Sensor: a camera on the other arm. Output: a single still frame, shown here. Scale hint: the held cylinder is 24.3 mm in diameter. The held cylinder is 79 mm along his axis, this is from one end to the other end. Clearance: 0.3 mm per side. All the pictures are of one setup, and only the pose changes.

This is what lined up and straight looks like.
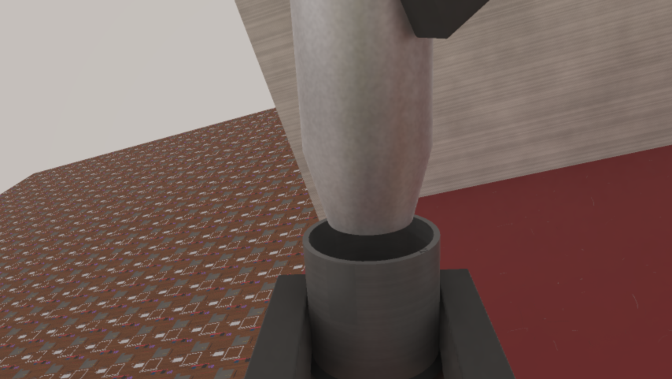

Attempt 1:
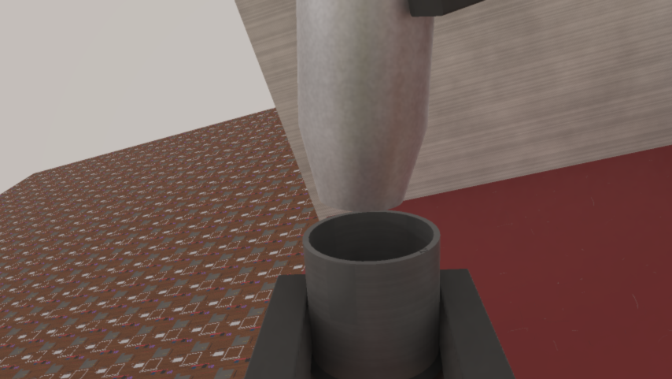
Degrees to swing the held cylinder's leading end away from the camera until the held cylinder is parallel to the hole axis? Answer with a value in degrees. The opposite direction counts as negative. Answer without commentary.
1
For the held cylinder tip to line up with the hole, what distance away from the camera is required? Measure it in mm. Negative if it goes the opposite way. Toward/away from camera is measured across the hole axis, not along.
-2.0
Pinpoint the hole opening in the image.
(371, 234)
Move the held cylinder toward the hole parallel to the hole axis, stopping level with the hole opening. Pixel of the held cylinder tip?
(362, 230)

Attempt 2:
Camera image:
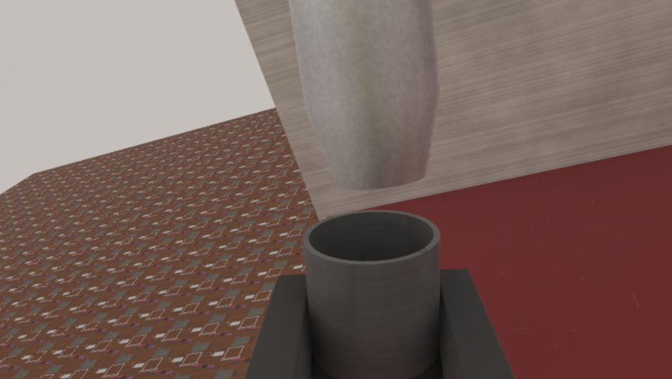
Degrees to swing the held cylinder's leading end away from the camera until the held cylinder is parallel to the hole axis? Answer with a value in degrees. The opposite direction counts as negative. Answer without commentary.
6
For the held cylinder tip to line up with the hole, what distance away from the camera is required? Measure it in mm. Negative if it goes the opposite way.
3.2
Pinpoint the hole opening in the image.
(371, 234)
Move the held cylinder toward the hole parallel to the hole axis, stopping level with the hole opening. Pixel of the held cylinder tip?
(383, 240)

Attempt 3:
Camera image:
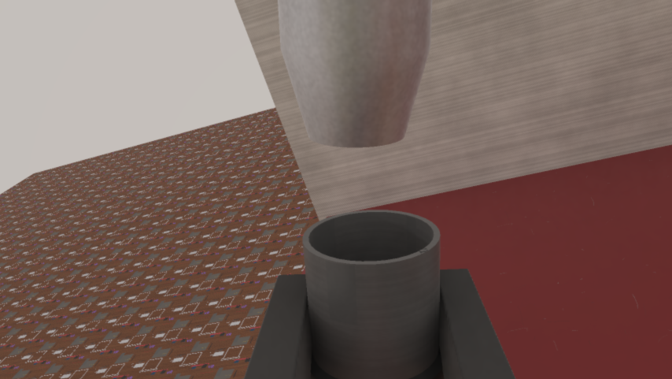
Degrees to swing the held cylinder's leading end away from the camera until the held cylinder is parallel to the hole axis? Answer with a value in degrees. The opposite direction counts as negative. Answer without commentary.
-1
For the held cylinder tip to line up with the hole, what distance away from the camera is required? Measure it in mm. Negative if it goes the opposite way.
7.1
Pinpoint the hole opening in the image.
(371, 234)
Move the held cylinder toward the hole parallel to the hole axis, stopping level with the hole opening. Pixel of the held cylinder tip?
(362, 249)

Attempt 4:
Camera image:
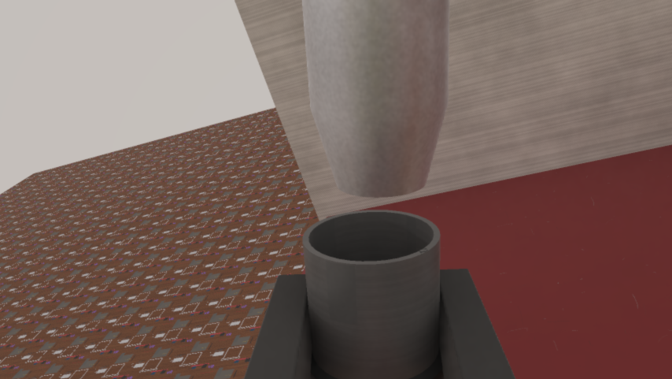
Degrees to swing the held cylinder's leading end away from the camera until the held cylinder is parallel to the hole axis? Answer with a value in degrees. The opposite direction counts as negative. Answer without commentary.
0
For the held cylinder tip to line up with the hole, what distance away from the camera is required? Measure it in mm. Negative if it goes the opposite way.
3.0
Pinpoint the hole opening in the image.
(371, 234)
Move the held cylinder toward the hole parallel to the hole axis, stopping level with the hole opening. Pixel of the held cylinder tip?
(383, 239)

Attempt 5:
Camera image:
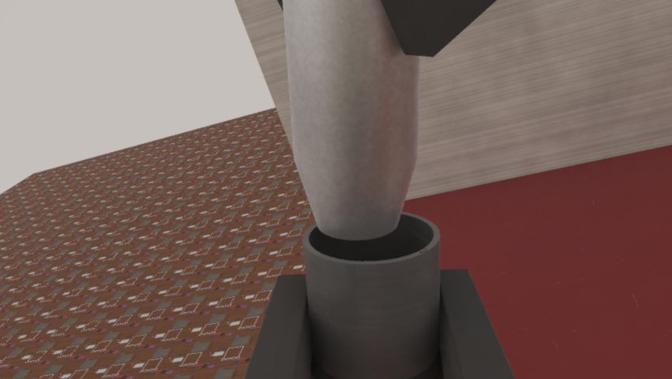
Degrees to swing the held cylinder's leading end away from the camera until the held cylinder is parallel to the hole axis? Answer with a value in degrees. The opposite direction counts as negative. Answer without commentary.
-2
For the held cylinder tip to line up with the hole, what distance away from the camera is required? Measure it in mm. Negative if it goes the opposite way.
-5.1
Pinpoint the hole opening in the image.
(371, 234)
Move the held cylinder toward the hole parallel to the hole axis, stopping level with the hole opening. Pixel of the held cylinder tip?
(357, 225)

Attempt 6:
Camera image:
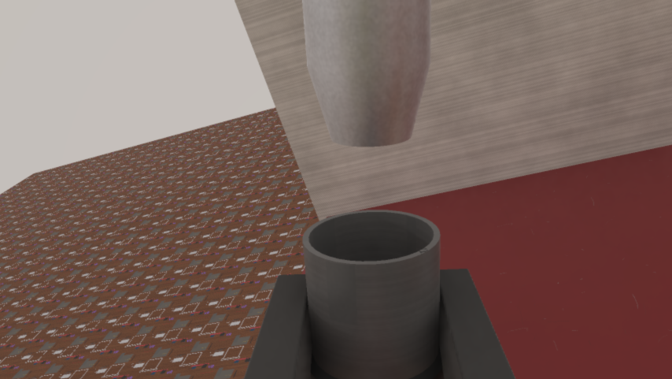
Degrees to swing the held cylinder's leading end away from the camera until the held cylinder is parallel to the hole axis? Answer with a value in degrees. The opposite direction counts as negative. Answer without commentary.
0
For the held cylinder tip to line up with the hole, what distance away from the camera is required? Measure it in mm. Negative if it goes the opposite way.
-11.7
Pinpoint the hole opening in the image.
(371, 234)
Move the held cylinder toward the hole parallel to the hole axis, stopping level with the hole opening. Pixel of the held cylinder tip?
(374, 212)
